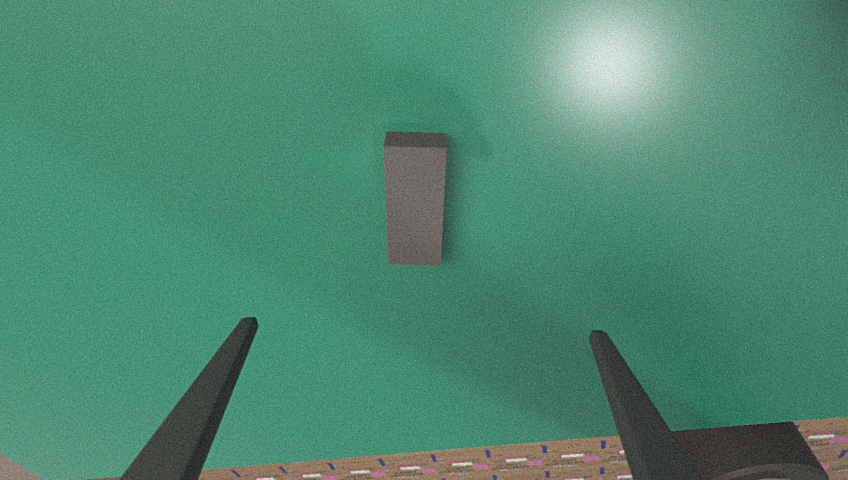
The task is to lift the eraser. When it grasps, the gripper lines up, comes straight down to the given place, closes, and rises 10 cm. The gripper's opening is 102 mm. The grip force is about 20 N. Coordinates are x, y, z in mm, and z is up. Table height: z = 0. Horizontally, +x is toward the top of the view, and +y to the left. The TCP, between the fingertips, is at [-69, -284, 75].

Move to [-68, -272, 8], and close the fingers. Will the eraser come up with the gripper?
Yes

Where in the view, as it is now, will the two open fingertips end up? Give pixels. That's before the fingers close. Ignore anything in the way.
[279, 196] and [521, 205]

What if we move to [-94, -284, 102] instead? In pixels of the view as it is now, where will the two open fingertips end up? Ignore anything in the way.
[247, 447] and [594, 461]

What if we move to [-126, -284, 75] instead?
[291, 419] and [555, 429]
